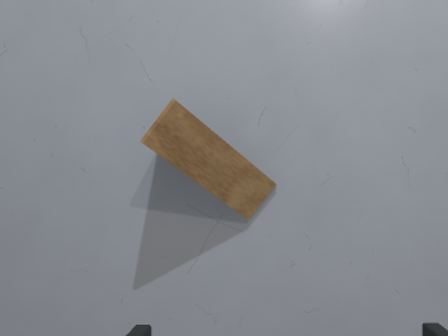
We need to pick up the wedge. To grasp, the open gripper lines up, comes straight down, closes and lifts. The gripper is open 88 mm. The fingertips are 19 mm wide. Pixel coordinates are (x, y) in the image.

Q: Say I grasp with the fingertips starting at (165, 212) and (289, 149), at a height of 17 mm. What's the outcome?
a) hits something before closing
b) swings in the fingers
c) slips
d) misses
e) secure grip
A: c
